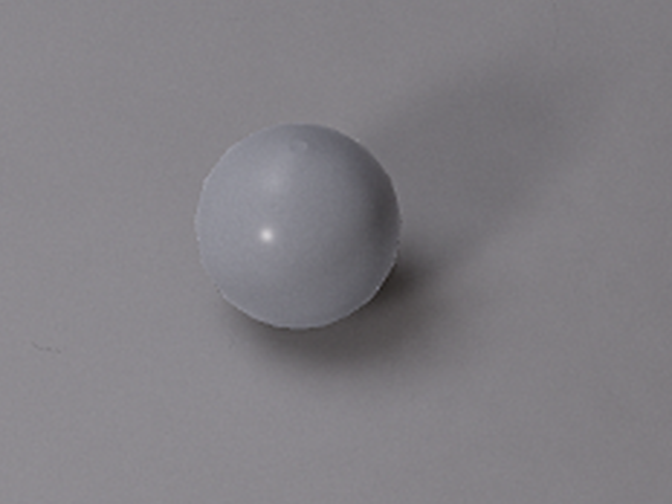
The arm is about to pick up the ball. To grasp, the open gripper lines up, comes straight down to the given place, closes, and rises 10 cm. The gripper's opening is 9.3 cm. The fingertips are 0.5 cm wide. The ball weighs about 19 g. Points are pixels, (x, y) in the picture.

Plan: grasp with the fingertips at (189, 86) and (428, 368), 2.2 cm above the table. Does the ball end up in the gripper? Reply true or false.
true
